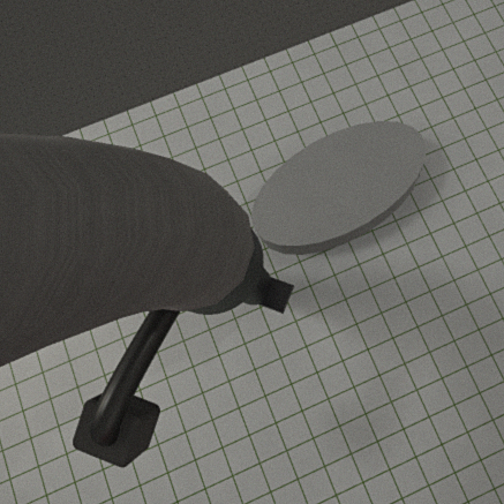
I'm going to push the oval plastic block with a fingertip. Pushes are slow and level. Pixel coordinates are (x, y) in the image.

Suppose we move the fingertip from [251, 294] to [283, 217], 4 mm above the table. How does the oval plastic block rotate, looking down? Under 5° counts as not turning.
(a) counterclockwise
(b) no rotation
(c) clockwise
c

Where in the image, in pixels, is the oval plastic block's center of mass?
[340, 188]

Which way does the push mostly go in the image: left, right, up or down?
up
